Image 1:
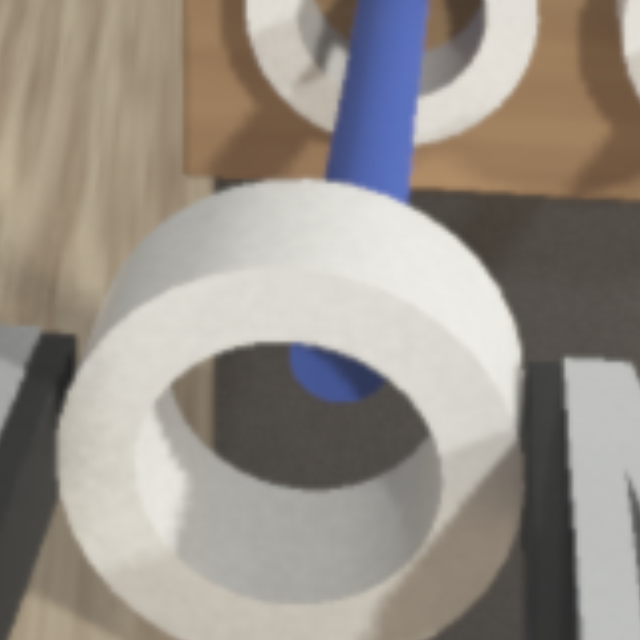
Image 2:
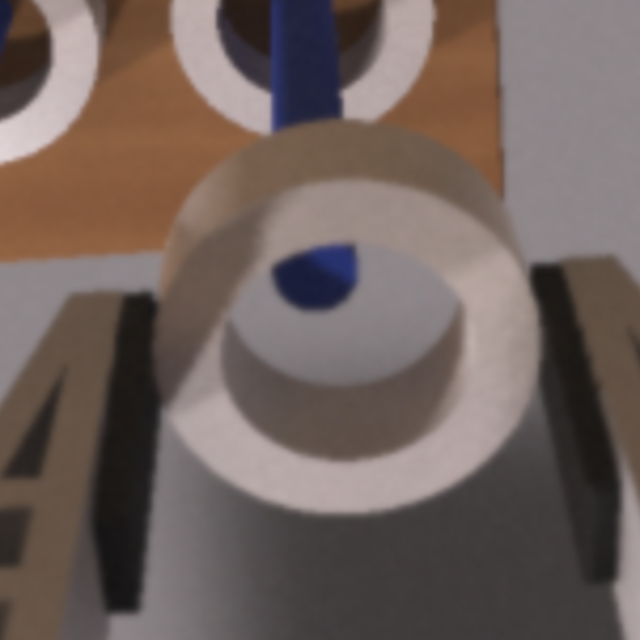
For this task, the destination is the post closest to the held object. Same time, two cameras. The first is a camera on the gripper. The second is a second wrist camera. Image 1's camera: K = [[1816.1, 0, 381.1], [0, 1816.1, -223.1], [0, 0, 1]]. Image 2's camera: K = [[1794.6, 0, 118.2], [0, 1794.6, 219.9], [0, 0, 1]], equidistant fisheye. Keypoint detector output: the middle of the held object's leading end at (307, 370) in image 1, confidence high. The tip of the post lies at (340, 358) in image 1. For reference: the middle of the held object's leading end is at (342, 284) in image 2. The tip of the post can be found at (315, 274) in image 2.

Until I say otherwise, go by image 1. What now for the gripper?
It's lined up and straight, so guide it straight on.
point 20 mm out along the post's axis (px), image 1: (306, 589)
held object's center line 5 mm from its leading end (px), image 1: (298, 421)
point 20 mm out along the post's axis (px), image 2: (321, 427)
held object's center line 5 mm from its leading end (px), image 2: (345, 319)
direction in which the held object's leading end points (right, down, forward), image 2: [0.07, -0.45, 0.89]
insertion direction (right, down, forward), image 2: [0.08, -0.45, 0.89]
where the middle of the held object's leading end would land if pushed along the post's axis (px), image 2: (341, 273)
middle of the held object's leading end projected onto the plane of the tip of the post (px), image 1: (309, 355)
